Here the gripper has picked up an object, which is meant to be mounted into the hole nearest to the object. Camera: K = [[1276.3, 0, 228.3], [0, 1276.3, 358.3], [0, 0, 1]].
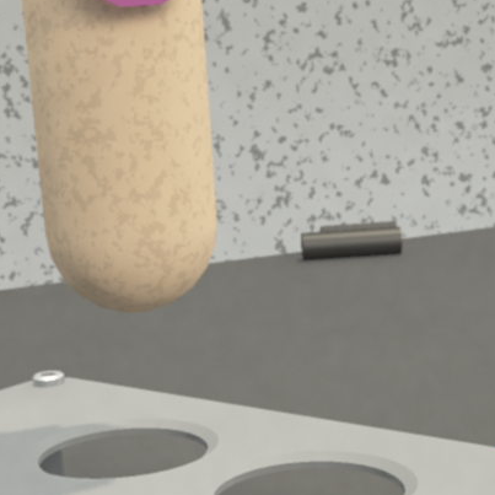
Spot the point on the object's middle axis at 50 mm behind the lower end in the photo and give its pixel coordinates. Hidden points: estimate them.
[113, 16]
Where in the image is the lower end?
[138, 309]
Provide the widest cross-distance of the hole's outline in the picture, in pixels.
170 px
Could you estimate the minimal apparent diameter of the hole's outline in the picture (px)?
50 px
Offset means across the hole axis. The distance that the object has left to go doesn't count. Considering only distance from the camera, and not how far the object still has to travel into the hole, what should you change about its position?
Move it closer to the camera
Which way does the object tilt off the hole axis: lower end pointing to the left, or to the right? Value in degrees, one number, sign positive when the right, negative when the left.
0
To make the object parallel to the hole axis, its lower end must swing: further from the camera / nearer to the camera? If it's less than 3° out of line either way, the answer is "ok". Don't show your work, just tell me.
ok
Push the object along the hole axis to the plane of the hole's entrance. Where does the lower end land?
[149, 435]
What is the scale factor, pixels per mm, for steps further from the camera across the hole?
1.7
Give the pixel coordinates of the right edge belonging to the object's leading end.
[154, 307]
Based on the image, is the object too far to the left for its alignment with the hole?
No
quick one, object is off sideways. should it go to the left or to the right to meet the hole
to the left
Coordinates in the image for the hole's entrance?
[122, 446]
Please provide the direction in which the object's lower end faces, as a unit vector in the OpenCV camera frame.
[0.07, 0.97, 0.24]
